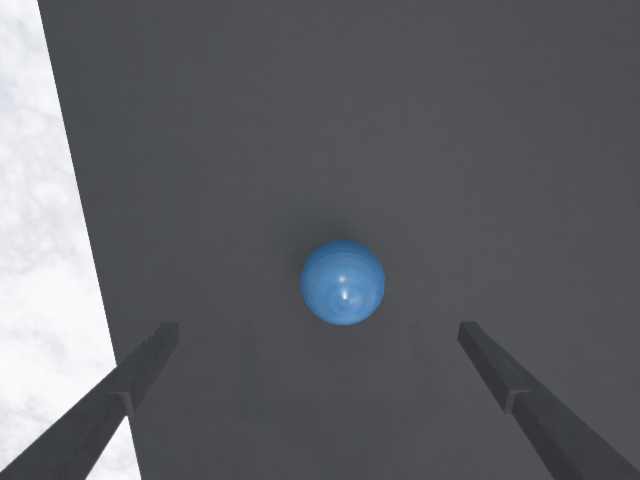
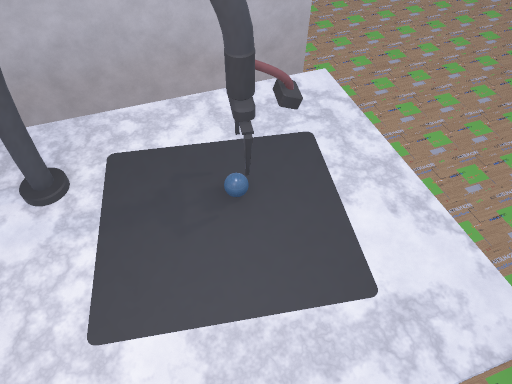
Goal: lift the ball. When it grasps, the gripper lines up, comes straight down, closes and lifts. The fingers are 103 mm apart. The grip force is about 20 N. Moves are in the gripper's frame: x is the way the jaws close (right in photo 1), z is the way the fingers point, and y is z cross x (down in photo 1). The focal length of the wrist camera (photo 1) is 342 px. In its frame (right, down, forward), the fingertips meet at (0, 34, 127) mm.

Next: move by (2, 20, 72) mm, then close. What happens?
It's held firmly, and lifts cleanly.

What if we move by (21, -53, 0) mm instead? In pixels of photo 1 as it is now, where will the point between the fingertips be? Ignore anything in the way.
(385, 189)

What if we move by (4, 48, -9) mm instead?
(328, 449)
